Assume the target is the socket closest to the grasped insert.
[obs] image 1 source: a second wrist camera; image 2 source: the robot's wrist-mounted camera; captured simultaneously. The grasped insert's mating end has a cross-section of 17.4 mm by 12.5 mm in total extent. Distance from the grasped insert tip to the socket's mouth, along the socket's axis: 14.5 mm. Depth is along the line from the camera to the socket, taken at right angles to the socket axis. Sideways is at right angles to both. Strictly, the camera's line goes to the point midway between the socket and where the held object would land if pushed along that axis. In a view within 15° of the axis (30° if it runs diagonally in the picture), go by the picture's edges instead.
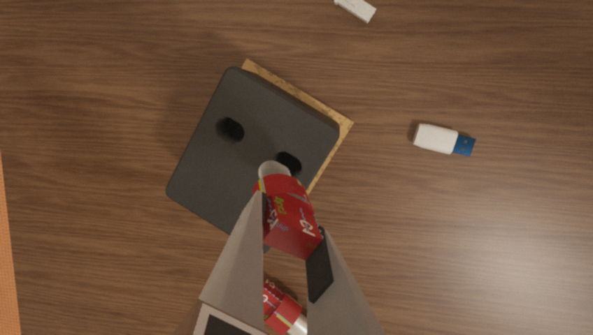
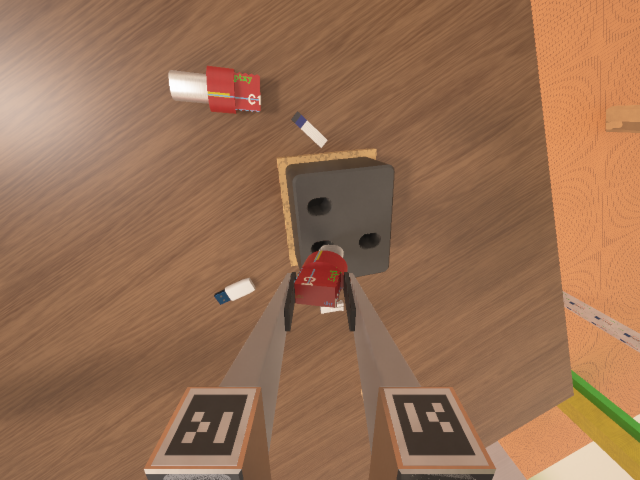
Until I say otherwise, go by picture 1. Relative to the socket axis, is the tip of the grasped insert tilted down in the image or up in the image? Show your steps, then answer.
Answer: Tip at (274, 172)
50 mm back along its center line: (289, 231)
If it were straight, that would be at (250, 198)
The difference has a component of 35.1 px down in the image
At about 2.43 px/mm, that's 35.1 / 2.43 = 14.4 mm
Its back end leans asin(14.4 / 50) = 17° that way, so its tip points up in the image
Final answer: Up

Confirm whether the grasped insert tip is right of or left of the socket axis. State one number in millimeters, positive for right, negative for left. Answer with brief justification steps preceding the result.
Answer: Tip at (274, 172), socket at (286, 165)
Gap along the axis ≈ 14.5 mm
Pushed straight in, it lands at (278, 167)
Its miss has a component of 7.9 px left
Scale that way ≈ 1.74 px/mm
Offset = 7.9 / 1.74 = 4.5 mm
Final answer: -4.5

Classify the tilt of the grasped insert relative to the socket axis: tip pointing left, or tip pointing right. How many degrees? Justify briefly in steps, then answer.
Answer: Tip at (274, 172)
50 mm back along its center line: (289, 231)
If it were straight, that would be at (250, 198)
The difference has a component of 37.3 px right
At about 2.5 px/mm, that's 37.3 / 2.5 = 14.9 mm
Its back end leans asin(14.9 / 50) = 17° that way, so its tip points left
Final answer: Left, 17°
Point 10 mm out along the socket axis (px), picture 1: (283, 168)
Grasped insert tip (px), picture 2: (331, 252)
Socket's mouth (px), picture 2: (322, 248)
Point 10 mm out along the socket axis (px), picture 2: (325, 254)
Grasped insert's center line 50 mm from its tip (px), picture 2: (317, 289)
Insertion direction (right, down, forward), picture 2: [-0.22, -0.41, 0.88]
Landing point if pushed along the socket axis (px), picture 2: (326, 244)

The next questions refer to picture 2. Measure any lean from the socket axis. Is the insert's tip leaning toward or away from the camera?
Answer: It's leaning away from the camera.

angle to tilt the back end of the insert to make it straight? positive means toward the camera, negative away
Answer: -15°

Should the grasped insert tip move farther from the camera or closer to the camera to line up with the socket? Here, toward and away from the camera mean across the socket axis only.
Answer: Farther

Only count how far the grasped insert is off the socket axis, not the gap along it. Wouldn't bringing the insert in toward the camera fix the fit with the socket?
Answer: No
